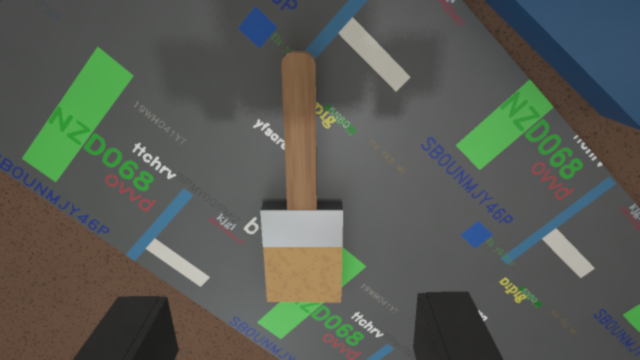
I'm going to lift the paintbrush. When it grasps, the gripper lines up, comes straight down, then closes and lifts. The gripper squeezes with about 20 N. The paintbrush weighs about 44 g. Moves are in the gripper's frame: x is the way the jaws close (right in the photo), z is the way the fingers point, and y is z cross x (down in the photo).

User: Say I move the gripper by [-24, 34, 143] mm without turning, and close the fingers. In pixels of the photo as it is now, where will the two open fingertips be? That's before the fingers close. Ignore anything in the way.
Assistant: [223, 204] and [326, 202]

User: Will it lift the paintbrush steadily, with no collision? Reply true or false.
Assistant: false

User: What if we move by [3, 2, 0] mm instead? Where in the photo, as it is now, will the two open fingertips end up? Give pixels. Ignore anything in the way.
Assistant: [186, 328] and [425, 325]
